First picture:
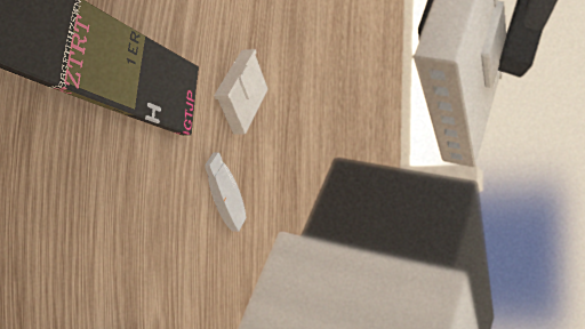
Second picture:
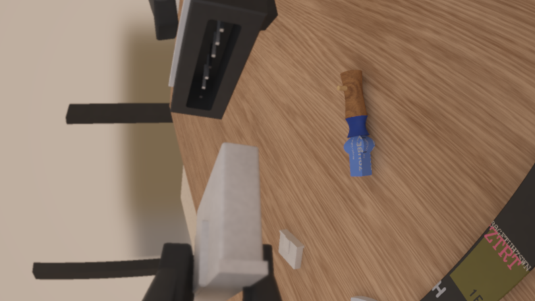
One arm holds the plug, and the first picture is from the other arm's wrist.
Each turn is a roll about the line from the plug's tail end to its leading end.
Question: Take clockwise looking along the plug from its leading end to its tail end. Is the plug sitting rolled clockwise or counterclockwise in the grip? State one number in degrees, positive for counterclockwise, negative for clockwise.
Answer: +16
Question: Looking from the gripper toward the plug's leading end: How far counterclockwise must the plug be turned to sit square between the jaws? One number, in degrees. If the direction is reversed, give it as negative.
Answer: +16
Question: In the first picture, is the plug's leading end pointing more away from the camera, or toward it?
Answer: Toward
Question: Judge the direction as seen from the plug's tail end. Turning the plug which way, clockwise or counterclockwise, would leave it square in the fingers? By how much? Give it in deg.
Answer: Counterclockwise, 16 degrees
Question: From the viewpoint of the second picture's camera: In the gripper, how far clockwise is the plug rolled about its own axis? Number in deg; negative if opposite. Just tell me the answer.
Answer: +16
